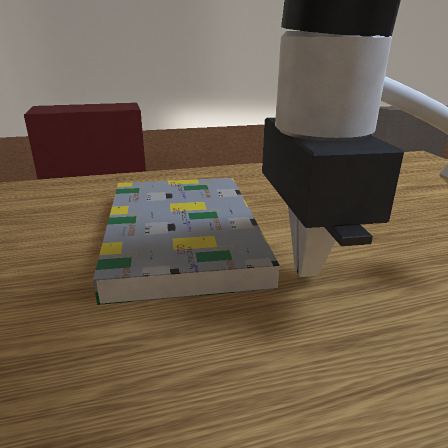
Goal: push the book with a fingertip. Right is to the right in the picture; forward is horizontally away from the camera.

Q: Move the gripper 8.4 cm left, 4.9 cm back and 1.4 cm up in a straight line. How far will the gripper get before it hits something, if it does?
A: About 1.9 cm
